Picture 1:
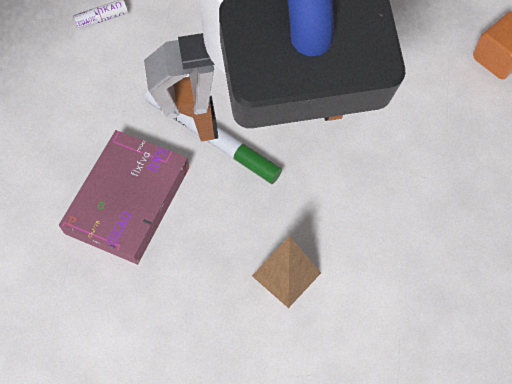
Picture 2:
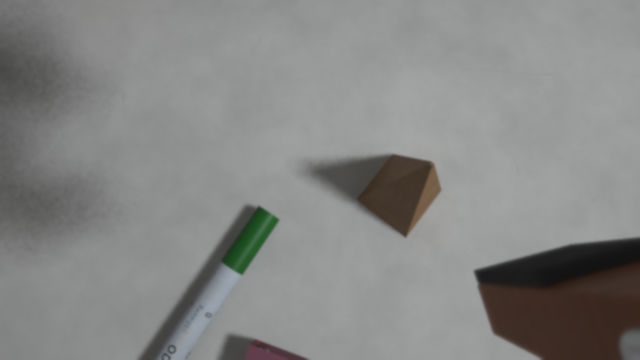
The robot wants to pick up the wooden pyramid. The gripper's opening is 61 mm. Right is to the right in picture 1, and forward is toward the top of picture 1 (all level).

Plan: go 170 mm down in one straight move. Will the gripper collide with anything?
No
